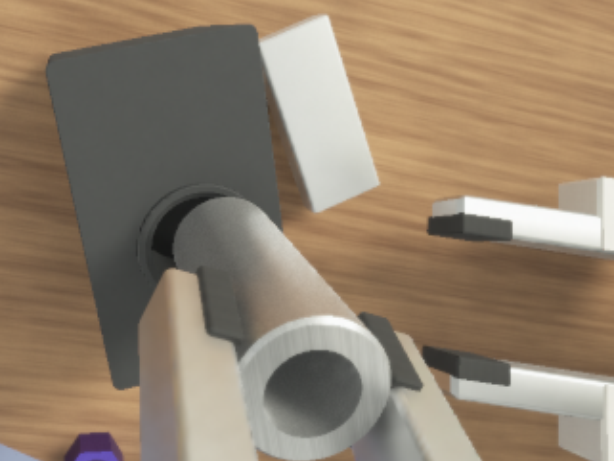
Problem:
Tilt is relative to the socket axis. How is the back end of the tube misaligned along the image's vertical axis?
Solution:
Tilted down
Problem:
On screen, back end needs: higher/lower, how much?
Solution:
Higher, 2°
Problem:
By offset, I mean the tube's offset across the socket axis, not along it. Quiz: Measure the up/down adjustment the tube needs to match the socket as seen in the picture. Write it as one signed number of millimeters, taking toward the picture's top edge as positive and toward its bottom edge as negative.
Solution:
-3.6 mm
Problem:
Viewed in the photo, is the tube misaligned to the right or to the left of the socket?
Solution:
Right
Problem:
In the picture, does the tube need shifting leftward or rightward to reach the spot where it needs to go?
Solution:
It needs shifting leftward.
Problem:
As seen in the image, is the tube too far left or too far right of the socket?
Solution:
Too far right
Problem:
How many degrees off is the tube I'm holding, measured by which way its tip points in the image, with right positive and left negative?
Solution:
3°
